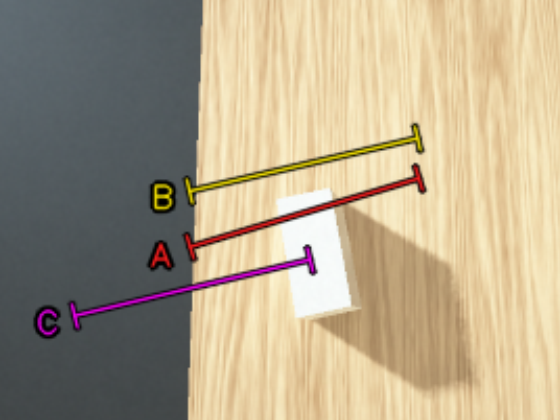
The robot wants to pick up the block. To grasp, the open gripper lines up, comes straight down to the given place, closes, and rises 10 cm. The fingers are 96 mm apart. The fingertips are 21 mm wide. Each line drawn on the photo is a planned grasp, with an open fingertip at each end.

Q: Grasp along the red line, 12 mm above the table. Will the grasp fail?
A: No.
